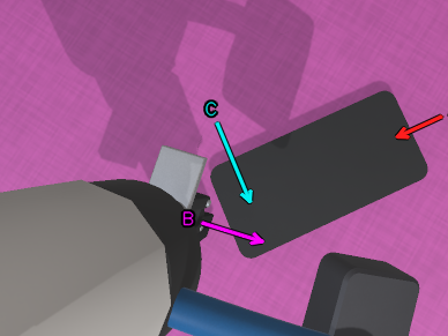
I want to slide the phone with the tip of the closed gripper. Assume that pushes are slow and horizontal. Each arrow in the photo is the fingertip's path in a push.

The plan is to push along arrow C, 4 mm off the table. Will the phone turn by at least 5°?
Yes.

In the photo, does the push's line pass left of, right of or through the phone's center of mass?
Left of it

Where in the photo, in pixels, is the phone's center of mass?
(319, 172)

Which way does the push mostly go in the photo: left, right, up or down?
down
